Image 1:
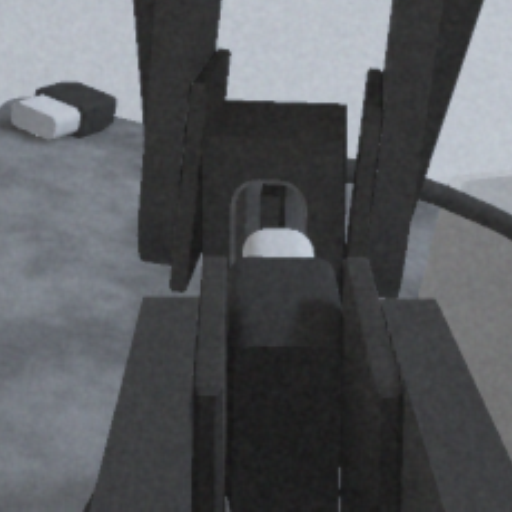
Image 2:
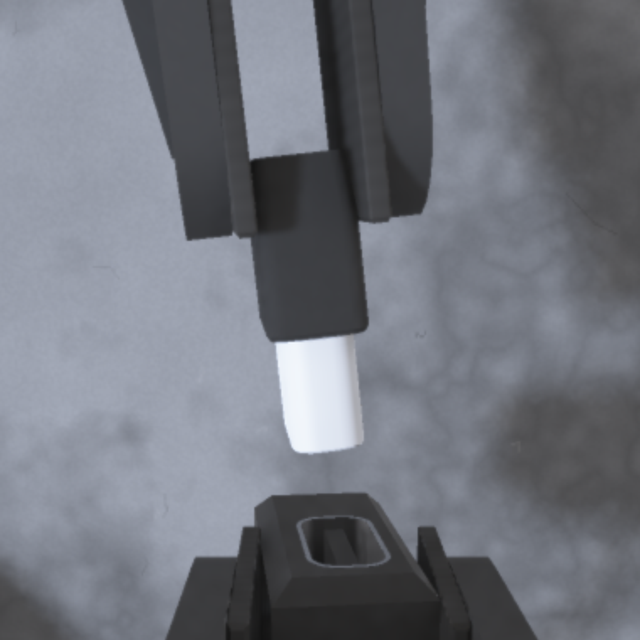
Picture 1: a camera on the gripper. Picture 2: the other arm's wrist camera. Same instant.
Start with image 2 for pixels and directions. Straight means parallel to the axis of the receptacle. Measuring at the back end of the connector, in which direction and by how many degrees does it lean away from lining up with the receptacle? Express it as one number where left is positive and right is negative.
+6°

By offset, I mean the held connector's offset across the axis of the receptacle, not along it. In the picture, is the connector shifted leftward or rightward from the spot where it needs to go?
It's shifted leftward.

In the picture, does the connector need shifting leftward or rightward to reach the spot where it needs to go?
It needs shifting rightward.

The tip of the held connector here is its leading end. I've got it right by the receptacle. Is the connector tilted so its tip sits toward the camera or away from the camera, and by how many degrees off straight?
Tip away from the camera, 3°
